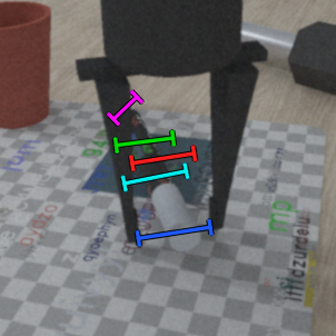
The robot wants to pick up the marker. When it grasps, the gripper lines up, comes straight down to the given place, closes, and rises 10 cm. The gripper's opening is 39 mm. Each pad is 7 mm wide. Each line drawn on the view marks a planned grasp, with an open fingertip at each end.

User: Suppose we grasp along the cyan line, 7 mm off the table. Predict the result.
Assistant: It's held firmly, and lifts cleanly.
